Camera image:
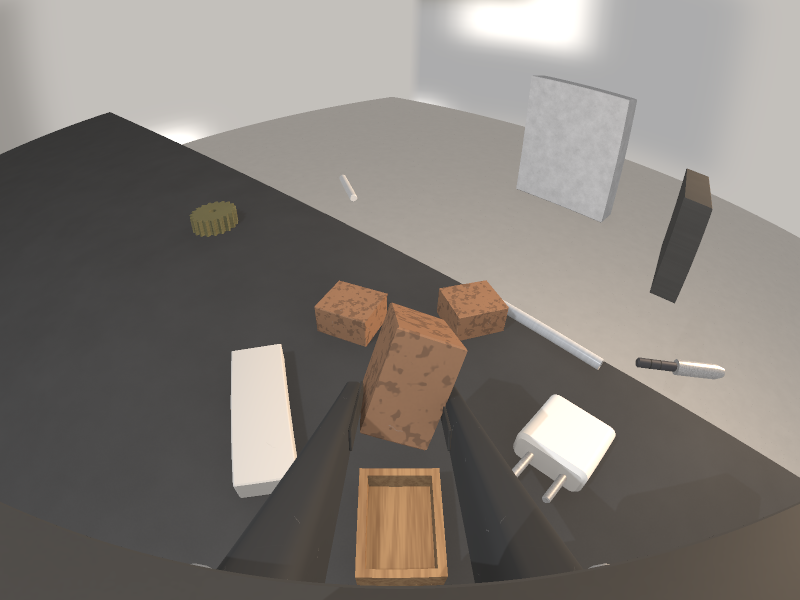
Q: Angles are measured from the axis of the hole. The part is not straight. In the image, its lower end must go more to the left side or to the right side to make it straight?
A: right
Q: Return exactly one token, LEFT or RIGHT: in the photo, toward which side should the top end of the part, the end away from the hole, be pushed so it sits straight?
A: LEFT
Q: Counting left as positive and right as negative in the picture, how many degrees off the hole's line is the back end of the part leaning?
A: -17°
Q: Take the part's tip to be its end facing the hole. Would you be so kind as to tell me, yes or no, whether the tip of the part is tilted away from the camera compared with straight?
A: No
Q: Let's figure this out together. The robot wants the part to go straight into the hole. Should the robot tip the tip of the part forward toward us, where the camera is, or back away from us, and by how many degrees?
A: Back away from us, 29 degrees.
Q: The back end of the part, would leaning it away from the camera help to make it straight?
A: No
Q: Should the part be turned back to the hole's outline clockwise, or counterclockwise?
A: counterclockwise
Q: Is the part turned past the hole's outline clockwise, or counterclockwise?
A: clockwise
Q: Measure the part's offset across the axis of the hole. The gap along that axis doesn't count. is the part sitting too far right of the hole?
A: no
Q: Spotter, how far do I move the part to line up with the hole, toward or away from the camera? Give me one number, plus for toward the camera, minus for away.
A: +12 mm
